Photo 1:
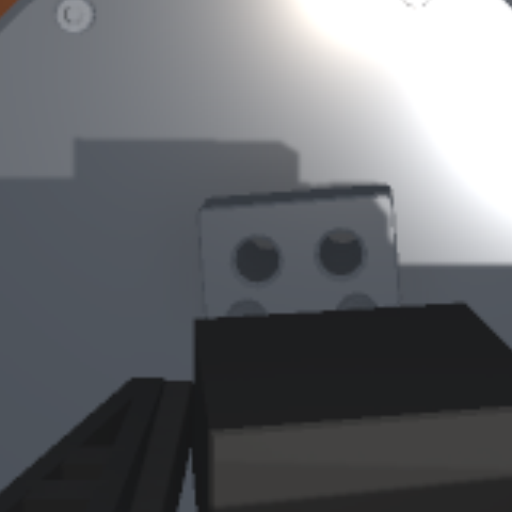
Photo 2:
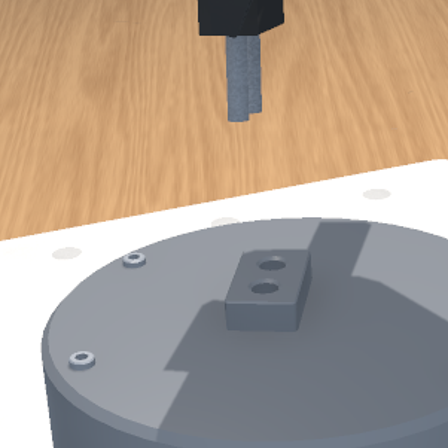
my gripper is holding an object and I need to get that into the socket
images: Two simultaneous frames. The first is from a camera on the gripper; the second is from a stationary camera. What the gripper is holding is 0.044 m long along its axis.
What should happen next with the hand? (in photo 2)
Swing the object's rear end 2 degrees left and 11 degrees to the near side, pivoting on its tip. Twist it 4 degrees counterclockwise, as seen from its rear end. Move the object 0.3 cm right and 0.3 cm to the near side. Then guide it straight in.
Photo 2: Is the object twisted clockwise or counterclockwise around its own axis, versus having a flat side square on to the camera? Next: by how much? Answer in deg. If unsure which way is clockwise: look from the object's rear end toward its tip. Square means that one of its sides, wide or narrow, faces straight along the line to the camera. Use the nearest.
14 degrees clockwise
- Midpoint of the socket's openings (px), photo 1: (298, 258)
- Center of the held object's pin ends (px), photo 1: (301, 317)
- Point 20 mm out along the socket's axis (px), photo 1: (289, 301)
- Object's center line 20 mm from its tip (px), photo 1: (333, 385)
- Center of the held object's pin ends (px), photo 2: (245, 116)
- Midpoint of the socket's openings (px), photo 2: (268, 274)
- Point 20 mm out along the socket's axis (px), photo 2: (263, 194)
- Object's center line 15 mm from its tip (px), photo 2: (243, 48)
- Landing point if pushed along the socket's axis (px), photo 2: (255, 269)
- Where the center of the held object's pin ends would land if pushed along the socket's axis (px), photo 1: (315, 232)
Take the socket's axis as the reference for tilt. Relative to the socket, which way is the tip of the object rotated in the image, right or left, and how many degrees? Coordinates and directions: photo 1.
Left, 11 degrees
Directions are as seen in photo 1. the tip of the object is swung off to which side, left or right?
left
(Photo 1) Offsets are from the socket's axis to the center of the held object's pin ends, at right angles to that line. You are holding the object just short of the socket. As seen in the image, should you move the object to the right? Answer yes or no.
No
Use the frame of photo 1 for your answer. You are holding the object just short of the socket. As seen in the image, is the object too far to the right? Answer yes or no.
Yes
